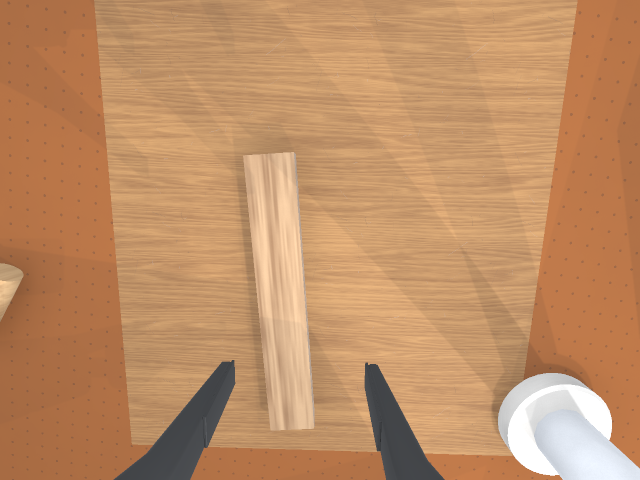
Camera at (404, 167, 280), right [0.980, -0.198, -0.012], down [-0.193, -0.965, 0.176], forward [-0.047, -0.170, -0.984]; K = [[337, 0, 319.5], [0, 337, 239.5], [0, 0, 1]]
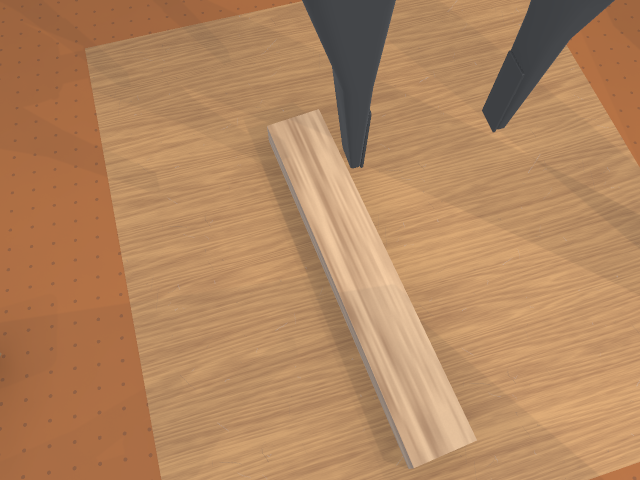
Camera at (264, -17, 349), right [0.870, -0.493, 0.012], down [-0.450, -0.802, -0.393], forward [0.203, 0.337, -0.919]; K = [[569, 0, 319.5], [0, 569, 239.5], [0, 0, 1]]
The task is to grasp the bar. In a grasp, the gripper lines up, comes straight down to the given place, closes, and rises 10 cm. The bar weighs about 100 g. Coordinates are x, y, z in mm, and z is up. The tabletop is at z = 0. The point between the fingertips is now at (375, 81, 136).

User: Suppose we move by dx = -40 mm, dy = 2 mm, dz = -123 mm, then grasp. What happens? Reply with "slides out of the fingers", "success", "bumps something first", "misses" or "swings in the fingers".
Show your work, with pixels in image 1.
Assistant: Open fingertips: (225, 295) and (299, 296)
Their height above the table: 13 mm
Way in: a finger hits the bar at (298, 291).
Answer: bumps something first
